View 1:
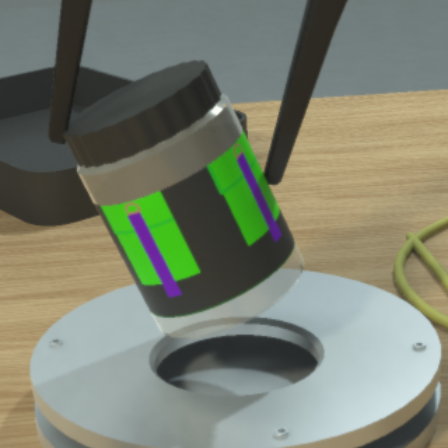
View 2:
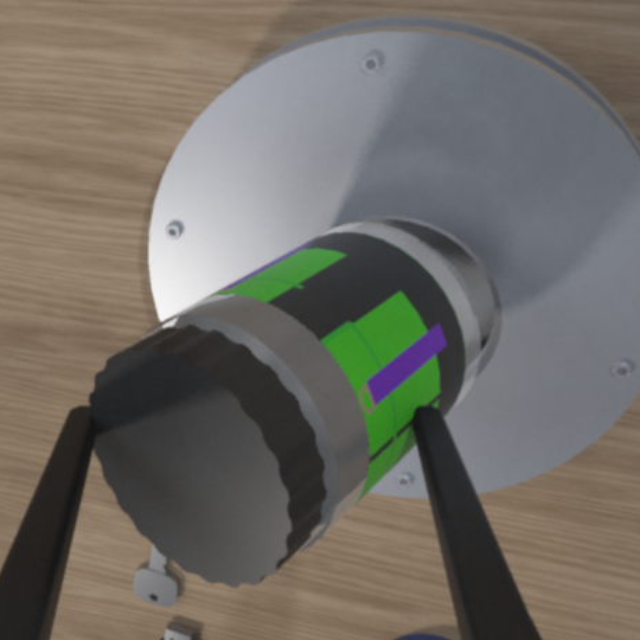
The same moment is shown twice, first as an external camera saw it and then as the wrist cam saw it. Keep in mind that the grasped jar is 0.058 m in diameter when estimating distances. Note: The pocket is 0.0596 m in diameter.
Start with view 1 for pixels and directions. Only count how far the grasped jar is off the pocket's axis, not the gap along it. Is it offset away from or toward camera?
Away

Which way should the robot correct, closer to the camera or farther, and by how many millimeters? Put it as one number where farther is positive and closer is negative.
-8.3 mm

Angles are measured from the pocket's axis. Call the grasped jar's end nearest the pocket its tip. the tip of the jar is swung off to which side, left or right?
right

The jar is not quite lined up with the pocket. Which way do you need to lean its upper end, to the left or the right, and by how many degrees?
To the right, 22°
